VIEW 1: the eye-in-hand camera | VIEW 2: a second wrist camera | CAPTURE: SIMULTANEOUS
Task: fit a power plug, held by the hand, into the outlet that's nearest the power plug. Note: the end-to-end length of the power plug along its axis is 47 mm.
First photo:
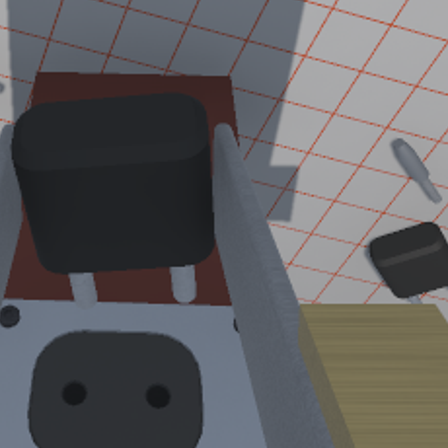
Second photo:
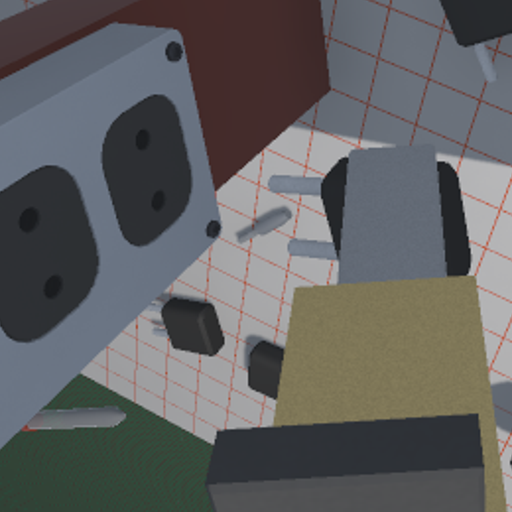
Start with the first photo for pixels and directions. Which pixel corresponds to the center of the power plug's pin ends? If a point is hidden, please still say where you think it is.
[135, 297]
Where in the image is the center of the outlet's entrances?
[116, 394]
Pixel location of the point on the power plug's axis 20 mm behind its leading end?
[124, 230]
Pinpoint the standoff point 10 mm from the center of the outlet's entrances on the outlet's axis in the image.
[116, 370]
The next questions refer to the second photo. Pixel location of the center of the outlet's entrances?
[151, 171]
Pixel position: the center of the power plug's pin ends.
[281, 215]
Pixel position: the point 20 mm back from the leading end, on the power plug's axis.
[352, 222]
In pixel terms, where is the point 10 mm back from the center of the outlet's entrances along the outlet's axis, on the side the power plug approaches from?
[181, 176]
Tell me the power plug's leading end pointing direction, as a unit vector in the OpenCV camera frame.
[-0.91, -0.05, 0.40]
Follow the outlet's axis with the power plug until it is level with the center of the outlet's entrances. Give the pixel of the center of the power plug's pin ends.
[146, 189]
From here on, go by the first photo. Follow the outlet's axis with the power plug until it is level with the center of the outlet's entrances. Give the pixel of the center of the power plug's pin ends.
[132, 409]
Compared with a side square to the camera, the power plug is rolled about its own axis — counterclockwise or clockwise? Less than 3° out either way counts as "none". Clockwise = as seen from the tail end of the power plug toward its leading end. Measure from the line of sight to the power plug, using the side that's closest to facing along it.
Clockwise
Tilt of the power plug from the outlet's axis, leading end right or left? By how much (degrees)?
6° right
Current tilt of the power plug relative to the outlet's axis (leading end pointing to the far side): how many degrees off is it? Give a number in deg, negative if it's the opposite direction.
0
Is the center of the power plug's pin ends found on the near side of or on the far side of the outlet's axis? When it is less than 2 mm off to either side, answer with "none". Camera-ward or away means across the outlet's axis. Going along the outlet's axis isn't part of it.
Near side
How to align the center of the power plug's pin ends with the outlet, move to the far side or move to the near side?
Far side
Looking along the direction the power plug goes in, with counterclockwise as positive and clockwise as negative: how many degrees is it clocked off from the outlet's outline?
2°
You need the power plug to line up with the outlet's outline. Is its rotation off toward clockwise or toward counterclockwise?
It's off toward counterclockwise.
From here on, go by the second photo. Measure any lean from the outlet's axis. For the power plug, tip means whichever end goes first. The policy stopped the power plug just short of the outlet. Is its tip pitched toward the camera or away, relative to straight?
Its tip is pitched away from the camera.
